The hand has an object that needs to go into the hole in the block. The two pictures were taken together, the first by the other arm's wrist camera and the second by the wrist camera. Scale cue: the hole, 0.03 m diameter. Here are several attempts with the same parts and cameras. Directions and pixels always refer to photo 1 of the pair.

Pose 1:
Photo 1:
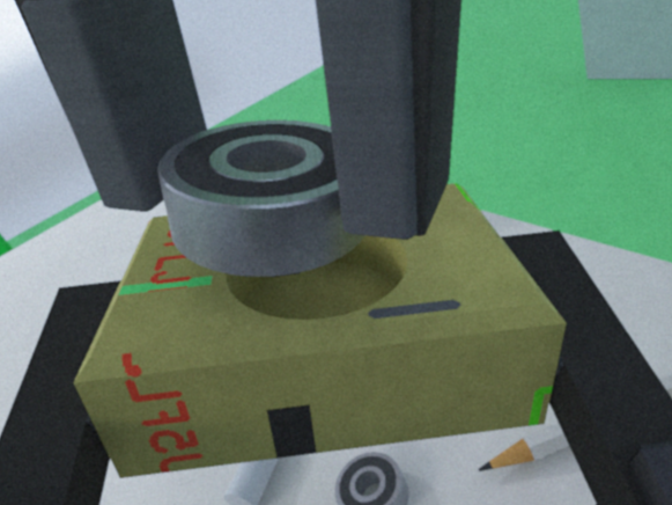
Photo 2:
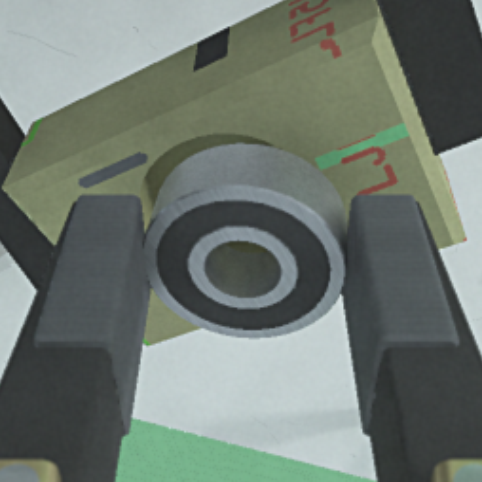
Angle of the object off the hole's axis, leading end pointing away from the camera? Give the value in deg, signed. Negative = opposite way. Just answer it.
3
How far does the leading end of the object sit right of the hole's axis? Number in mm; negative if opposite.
-6.1
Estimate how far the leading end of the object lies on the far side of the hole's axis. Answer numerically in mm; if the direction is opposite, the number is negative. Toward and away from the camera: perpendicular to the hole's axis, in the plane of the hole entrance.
-2.8
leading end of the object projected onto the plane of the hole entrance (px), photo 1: (280, 275)
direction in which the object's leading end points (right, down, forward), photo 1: [0.01, 0.83, 0.56]
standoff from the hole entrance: 10.5 mm

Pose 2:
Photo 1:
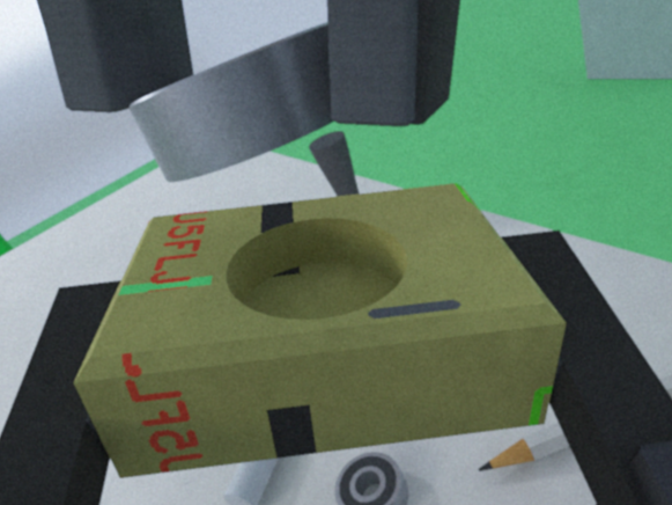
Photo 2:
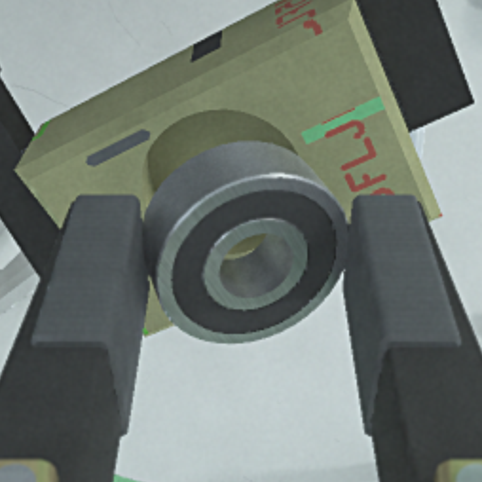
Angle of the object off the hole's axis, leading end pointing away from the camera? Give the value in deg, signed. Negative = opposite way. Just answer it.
-11
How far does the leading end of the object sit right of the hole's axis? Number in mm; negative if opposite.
-4.8
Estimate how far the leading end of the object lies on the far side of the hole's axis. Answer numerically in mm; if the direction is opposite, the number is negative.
-3.5
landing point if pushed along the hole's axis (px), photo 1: (288, 276)
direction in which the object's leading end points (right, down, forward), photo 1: [0.36, 0.87, 0.35]
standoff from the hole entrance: 23.3 mm

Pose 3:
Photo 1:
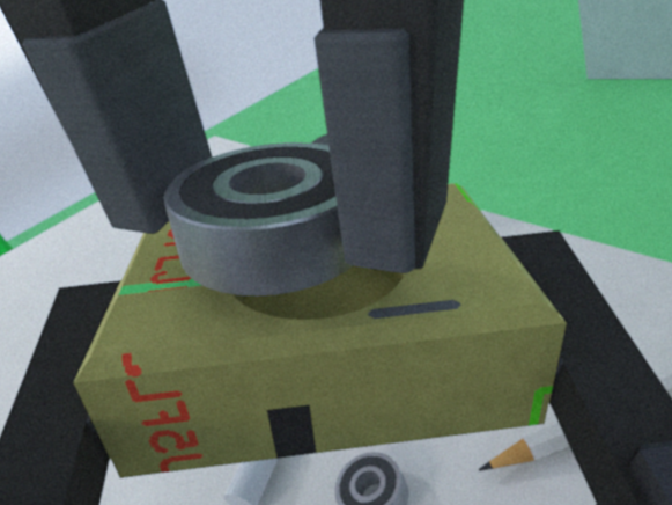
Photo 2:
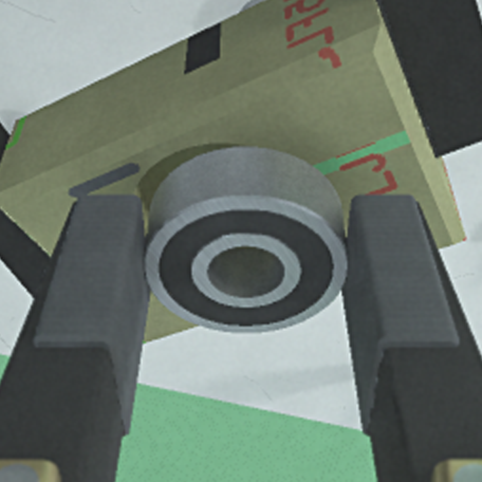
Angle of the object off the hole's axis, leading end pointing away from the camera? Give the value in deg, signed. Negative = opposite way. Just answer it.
0
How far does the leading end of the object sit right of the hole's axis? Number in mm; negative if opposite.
-5.7
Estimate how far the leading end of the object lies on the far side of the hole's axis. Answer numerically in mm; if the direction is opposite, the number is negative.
-2.7
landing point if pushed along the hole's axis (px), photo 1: (282, 275)
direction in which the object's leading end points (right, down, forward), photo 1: [0.08, 0.85, 0.52]
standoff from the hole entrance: 6.9 mm

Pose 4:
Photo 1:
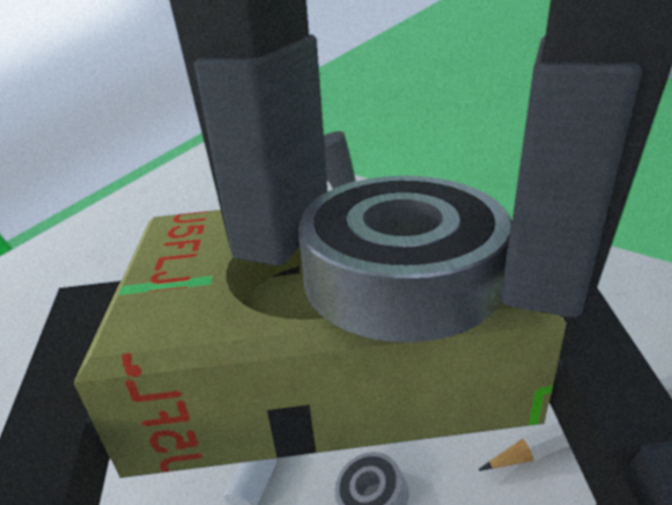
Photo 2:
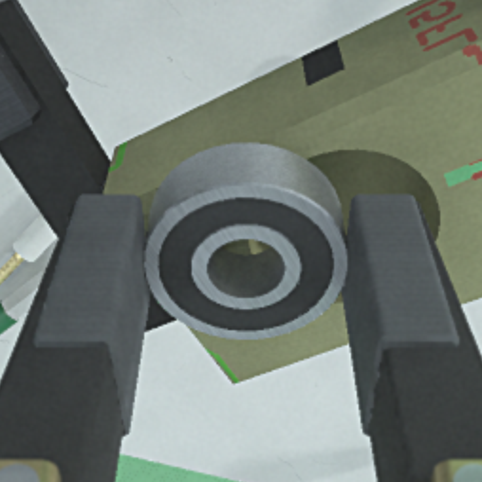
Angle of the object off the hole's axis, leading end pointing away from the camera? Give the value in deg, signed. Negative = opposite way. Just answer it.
0
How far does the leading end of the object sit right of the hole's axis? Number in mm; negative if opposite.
13.3
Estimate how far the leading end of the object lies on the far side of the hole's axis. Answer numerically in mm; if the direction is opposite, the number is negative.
-8.0
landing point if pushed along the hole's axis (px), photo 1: (401, 284)
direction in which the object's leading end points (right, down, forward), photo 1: [0.06, 0.85, 0.52]
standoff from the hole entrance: 1.6 mm

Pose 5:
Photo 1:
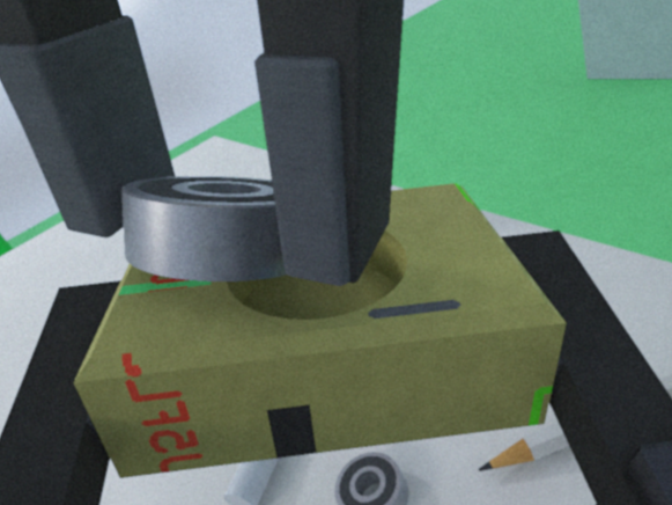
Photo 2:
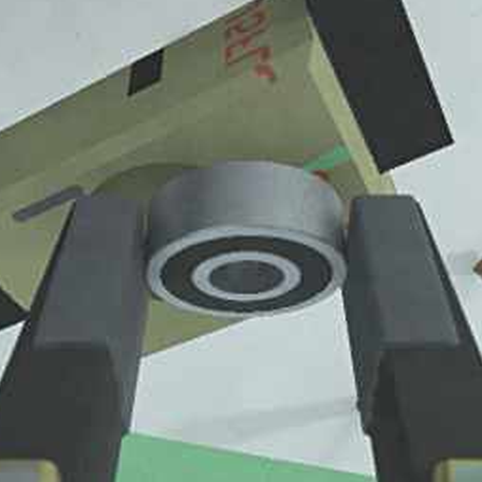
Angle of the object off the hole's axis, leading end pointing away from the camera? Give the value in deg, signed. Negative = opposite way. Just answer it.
-15
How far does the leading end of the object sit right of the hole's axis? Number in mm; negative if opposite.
-14.3
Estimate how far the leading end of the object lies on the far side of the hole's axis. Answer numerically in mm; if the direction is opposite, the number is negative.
-0.2
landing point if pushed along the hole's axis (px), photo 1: (230, 276)
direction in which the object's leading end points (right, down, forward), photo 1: [-0.06, 0.96, 0.26]
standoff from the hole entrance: 4.8 mm

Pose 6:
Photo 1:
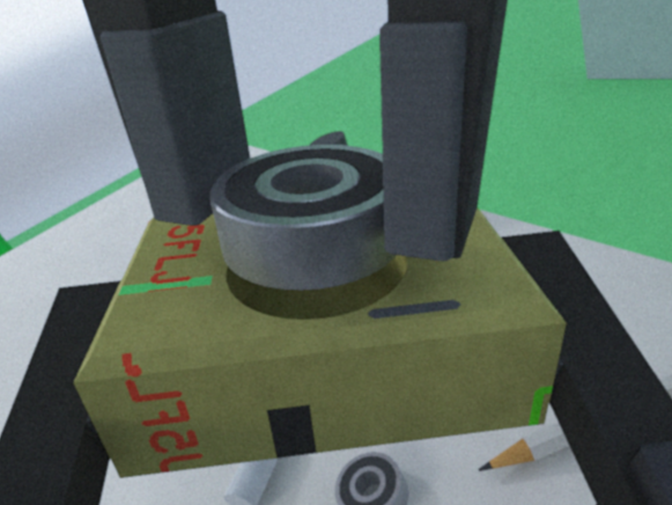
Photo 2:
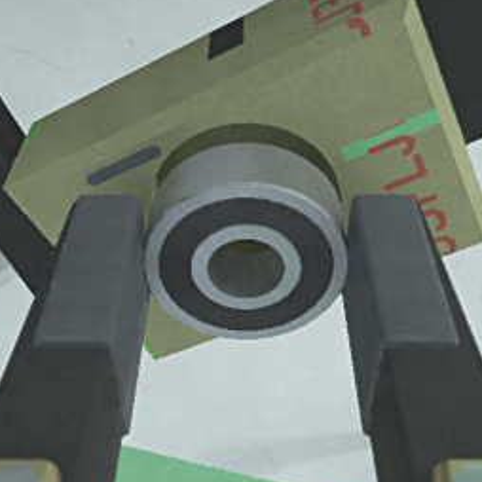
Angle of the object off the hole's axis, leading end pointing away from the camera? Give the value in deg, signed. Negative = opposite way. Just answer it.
0
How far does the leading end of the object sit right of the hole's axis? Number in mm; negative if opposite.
0.0
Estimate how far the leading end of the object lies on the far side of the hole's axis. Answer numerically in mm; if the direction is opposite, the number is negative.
0.0
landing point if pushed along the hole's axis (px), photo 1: (316, 261)
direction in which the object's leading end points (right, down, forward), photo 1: [0.08, 0.85, 0.52]
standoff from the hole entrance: 4.9 mm
